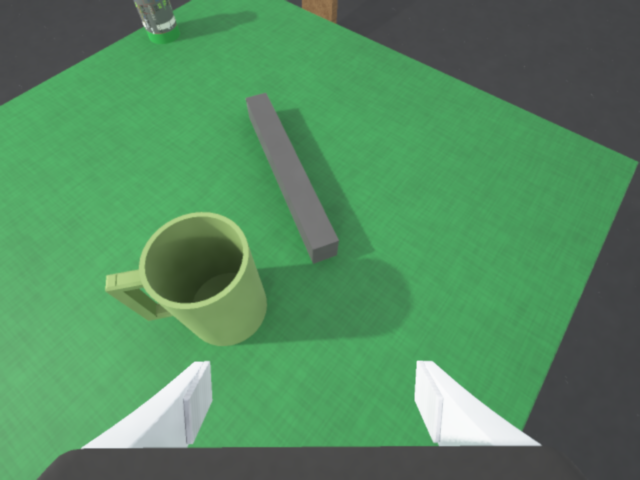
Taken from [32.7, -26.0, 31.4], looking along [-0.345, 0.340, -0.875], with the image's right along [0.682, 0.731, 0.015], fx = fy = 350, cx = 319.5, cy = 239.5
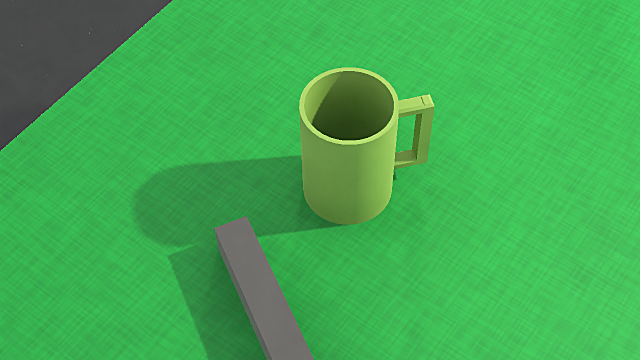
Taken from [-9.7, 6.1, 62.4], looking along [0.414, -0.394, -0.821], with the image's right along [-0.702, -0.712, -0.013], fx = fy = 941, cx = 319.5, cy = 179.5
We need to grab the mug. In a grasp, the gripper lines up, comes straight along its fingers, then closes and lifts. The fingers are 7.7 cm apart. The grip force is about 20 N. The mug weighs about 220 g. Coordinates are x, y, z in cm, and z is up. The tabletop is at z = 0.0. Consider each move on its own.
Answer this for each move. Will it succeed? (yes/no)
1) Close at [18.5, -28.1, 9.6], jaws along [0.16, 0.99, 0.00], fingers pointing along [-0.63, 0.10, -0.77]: yes
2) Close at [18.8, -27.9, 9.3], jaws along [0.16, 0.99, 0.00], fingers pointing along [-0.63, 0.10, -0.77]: yes
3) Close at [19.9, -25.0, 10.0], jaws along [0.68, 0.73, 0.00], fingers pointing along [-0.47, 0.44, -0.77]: yes
